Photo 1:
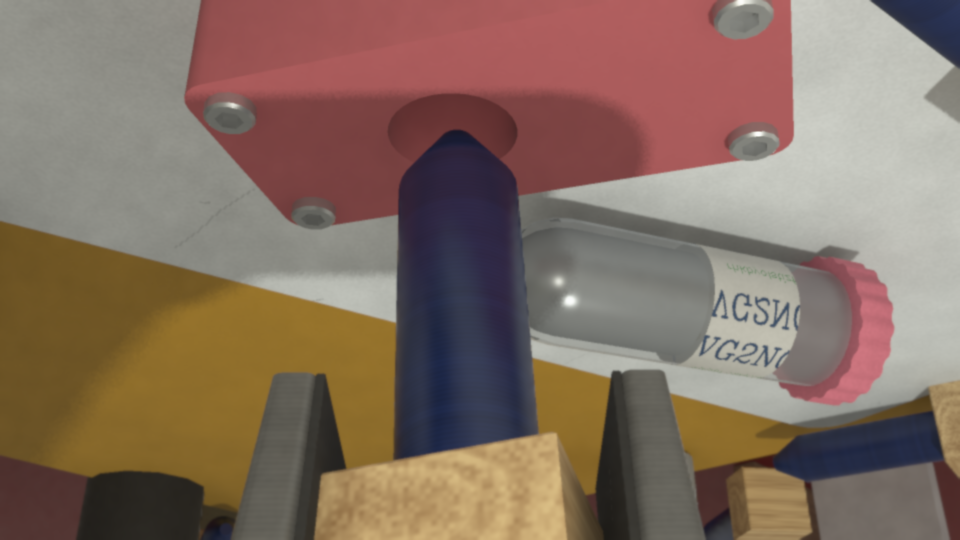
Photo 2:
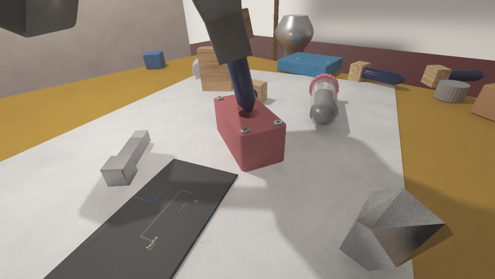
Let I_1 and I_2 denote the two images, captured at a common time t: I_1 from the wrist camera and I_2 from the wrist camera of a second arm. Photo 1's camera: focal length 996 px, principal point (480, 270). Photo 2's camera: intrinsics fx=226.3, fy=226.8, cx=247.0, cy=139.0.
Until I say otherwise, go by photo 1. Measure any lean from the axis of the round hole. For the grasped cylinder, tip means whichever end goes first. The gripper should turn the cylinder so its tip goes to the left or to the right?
So the tip goes to the right.

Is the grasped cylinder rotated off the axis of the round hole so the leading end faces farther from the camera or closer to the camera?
farther

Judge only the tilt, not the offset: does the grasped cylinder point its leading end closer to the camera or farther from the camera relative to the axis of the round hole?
farther

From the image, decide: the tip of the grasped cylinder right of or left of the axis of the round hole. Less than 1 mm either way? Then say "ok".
ok

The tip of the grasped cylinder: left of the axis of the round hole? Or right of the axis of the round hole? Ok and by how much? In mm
1 mm right

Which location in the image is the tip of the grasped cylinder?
(456, 142)

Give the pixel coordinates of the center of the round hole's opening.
(452, 134)

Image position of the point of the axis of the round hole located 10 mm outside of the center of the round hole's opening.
(452, 195)

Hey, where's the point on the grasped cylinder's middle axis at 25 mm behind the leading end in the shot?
(461, 285)

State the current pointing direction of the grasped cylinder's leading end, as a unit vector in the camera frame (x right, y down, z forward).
[-0.04, -0.77, 0.63]

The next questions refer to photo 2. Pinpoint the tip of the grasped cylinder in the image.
(249, 111)

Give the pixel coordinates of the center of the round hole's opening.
(249, 113)

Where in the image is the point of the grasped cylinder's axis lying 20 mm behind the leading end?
(243, 88)

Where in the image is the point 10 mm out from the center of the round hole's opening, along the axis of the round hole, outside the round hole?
(249, 101)

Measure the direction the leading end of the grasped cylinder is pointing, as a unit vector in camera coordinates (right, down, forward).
[0.23, 0.83, 0.51]

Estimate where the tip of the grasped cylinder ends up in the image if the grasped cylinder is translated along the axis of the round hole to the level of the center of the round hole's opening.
(249, 112)

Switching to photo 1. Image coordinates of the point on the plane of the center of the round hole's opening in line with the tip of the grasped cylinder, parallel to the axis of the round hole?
(456, 133)

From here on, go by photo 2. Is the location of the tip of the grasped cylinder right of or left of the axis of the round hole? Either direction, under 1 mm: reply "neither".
neither
